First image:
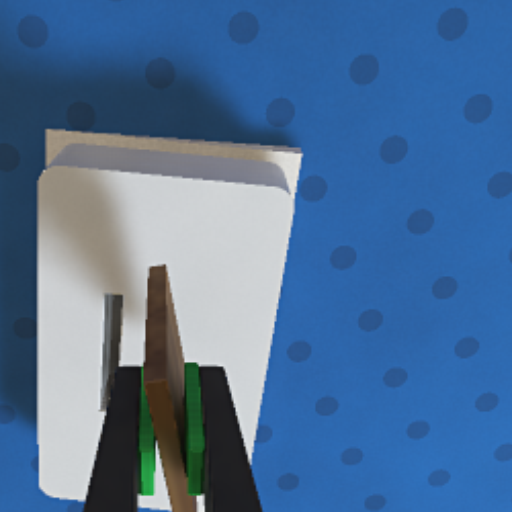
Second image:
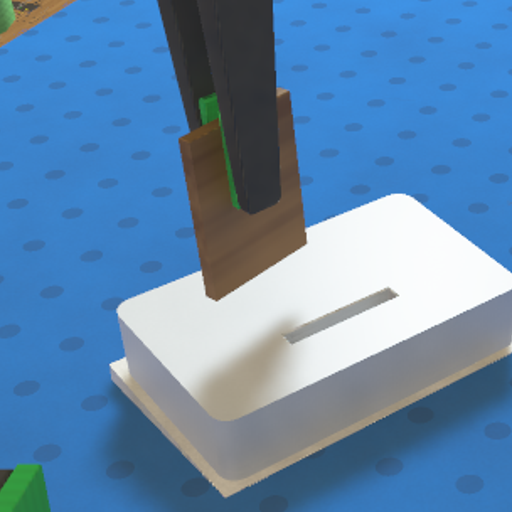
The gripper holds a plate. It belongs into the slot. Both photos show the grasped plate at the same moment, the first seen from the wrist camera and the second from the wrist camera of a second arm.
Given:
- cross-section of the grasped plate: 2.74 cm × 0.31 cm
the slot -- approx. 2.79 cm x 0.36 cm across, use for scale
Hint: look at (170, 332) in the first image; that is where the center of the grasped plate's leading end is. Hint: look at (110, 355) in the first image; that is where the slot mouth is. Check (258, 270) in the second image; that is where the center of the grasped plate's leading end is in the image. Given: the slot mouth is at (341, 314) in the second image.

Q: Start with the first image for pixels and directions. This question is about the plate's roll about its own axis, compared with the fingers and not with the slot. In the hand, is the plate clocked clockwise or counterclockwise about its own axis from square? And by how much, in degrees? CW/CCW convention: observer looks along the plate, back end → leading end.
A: 10° counterclockwise
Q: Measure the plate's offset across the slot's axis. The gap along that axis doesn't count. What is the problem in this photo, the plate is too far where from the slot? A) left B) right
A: B
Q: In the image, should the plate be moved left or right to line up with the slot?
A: Left
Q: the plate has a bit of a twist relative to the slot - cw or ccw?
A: ccw
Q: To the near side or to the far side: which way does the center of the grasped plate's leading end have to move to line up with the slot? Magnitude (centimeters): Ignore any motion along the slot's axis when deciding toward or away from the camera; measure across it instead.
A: 1.41 cm to the far side
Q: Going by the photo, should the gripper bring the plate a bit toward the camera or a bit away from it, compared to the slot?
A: A bit away from the camera, 14.1 mm.
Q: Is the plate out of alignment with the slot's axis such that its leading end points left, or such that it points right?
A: Left
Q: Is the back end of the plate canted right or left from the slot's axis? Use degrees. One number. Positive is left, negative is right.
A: -4
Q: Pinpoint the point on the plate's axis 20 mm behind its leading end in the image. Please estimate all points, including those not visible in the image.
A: (171, 393)
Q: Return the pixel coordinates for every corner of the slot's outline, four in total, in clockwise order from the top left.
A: (104, 294), (122, 296), (116, 411), (99, 410)
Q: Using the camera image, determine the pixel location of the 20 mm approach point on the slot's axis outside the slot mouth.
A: (95, 411)
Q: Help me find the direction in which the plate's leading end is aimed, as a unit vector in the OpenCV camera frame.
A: [0.00, -0.46, 0.89]
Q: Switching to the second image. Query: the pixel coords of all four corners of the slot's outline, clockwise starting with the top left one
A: (282, 334), (388, 287), (397, 295), (291, 343)
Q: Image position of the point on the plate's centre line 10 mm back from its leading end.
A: (252, 230)
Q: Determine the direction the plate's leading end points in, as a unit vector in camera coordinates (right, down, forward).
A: [0.00, 0.79, 0.61]
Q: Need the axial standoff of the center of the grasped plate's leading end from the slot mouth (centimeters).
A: 1.06
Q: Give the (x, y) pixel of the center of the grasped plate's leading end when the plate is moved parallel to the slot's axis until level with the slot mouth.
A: (262, 308)
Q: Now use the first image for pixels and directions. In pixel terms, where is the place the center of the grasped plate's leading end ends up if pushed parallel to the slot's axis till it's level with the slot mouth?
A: (173, 306)
